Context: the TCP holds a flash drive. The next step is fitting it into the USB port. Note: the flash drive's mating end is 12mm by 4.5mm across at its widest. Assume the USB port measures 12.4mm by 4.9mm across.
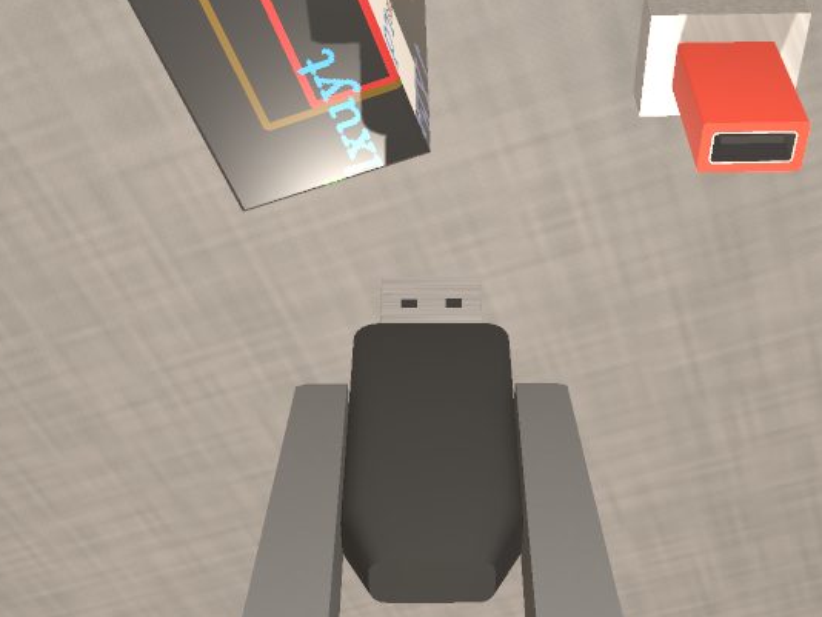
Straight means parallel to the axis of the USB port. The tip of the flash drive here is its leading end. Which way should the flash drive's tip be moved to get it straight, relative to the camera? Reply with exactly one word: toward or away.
toward

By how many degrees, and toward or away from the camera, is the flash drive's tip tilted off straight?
3 degrees, away from the camera.

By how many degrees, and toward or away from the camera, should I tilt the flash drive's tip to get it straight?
3 degrees, toward the camera.

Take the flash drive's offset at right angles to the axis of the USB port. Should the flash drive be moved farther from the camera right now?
Yes

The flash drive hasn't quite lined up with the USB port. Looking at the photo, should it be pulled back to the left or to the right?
It should be pulled back to the right.

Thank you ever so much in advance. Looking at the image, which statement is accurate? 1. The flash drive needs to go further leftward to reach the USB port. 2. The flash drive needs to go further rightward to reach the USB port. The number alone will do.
2
